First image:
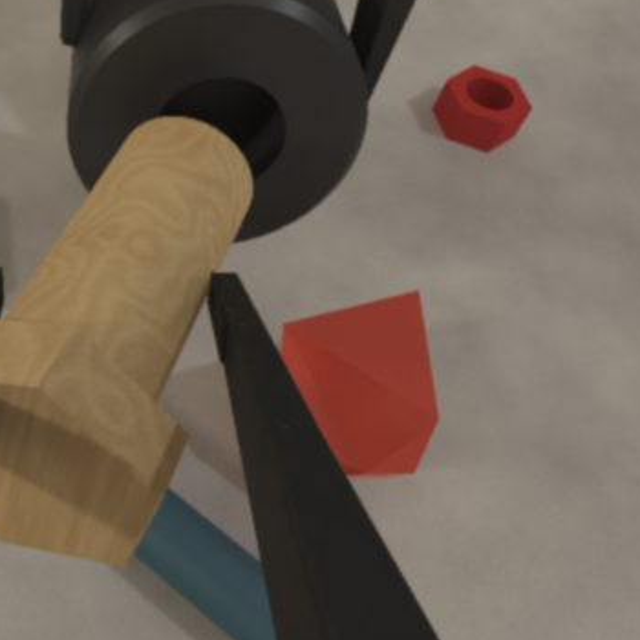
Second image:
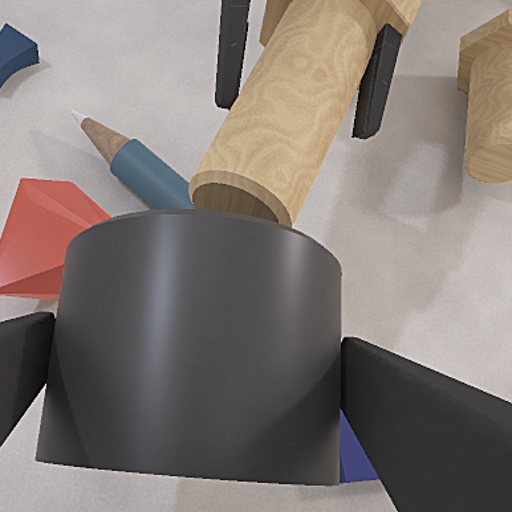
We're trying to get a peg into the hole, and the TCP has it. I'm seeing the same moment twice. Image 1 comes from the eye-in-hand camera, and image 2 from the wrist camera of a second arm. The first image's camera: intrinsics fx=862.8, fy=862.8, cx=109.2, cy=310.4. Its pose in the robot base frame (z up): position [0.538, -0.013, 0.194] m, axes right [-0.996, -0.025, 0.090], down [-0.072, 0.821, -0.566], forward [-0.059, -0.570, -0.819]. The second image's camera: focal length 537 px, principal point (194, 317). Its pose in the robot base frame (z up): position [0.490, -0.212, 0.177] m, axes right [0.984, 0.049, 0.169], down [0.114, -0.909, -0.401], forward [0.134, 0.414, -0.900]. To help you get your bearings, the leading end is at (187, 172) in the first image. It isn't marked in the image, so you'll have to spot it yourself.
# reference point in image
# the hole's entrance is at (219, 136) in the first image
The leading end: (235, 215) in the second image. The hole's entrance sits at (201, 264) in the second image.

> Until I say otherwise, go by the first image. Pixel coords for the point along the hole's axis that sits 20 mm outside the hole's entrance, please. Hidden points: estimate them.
(227, 194)

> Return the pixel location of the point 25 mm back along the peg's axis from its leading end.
(144, 249)

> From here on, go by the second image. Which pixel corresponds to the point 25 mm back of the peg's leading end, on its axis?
(274, 140)

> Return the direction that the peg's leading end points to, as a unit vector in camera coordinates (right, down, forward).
[-0.43, 0.85, -0.32]

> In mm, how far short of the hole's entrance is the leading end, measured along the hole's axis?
14 mm

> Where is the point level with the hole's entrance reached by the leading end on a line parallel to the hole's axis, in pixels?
(232, 268)

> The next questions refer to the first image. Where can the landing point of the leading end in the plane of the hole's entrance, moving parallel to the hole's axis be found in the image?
(184, 134)

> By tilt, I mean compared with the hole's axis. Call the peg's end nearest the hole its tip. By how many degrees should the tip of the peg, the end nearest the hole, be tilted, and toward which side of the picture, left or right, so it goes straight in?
21° to the left

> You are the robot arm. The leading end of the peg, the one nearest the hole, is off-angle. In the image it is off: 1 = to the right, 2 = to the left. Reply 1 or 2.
1

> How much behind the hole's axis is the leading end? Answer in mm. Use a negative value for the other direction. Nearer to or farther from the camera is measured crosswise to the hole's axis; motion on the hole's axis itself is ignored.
-2

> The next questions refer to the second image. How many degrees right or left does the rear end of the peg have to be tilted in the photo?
21° left.
